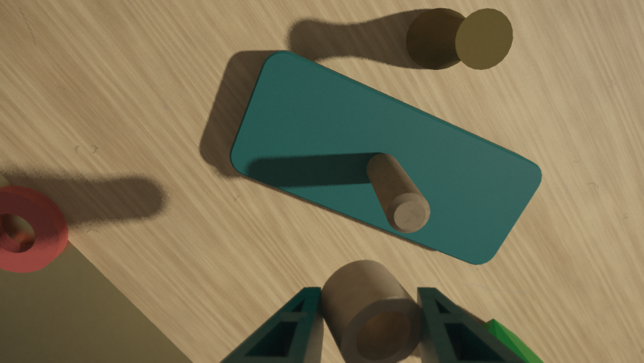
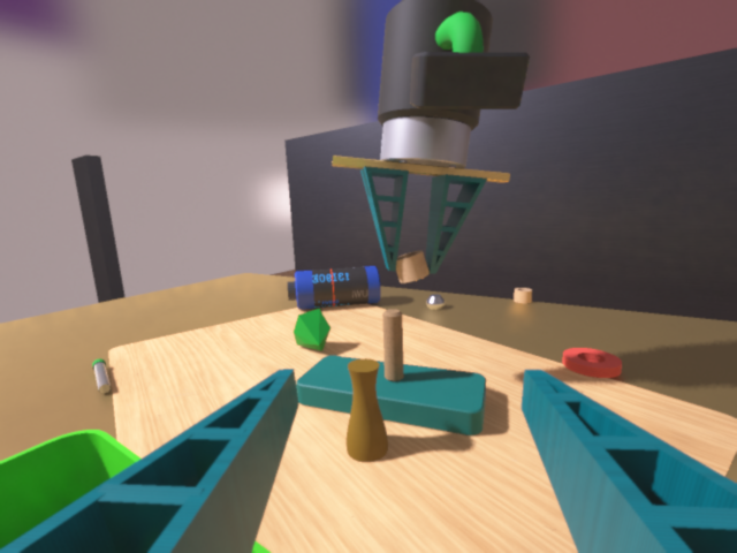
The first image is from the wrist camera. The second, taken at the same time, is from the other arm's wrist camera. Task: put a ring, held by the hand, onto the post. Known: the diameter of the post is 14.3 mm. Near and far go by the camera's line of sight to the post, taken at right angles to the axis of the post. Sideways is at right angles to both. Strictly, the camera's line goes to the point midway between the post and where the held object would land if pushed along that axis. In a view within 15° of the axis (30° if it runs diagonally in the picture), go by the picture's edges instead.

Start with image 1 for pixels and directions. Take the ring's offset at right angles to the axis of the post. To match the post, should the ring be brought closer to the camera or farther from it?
Closer
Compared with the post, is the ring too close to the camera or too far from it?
Too far
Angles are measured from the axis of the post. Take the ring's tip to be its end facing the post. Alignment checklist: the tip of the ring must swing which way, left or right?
right
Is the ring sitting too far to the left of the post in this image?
Yes
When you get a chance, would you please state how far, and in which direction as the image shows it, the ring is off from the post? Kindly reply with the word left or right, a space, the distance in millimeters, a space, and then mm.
left 23.0 mm
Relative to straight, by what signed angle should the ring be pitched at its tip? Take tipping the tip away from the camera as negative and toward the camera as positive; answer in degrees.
-7°
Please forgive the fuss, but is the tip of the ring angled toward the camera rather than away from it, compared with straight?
Yes
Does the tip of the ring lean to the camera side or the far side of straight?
It leans to the camera side, by 7°.
